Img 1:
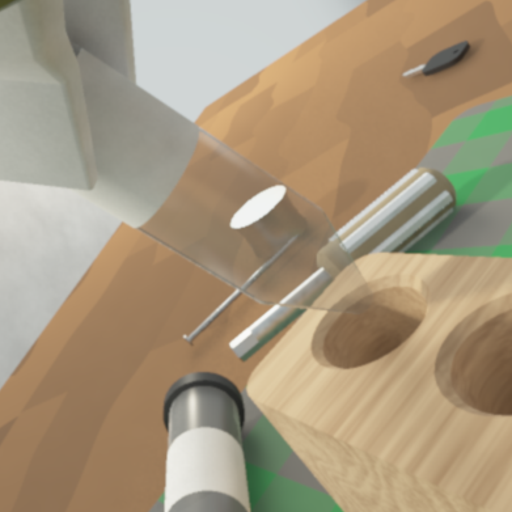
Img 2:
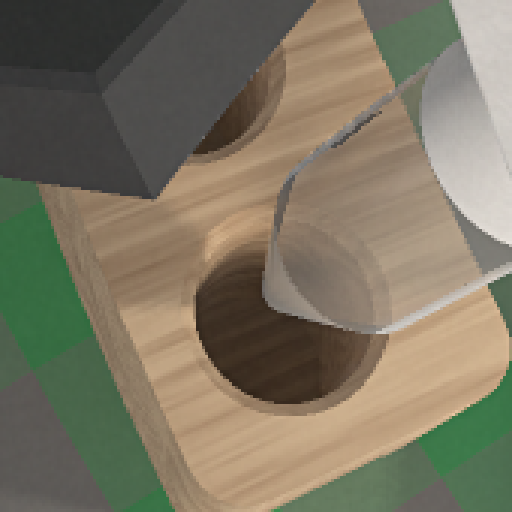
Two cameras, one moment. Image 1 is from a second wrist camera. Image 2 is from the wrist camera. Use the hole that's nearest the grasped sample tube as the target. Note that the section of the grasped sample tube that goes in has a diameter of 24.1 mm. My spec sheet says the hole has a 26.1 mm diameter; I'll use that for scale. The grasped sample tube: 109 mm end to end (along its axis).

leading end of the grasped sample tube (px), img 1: [363, 301]
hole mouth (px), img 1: [367, 319]
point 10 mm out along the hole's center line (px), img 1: [343, 286]
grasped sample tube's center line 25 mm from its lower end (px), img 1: [275, 246]
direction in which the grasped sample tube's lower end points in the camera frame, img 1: [0.82, 0.51, 0.25]
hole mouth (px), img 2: [287, 307]
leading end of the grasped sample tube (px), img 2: [281, 290]
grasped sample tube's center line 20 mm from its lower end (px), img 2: [354, 243]
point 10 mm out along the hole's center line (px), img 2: [297, 290]
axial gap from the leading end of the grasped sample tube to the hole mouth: 5 mm
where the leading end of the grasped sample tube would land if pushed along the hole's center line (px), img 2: [276, 299]
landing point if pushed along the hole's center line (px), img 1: [375, 317]

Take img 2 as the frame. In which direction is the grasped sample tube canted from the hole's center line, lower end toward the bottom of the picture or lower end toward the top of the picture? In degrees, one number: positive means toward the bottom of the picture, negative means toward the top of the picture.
7

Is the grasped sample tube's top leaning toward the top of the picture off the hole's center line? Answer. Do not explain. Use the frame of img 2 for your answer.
yes

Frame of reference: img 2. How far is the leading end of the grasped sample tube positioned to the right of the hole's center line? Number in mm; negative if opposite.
-2

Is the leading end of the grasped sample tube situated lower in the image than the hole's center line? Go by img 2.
no

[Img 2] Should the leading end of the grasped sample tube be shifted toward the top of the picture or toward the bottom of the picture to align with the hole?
down

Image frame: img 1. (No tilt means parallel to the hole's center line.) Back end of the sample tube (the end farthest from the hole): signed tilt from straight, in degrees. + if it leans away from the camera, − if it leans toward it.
-6°
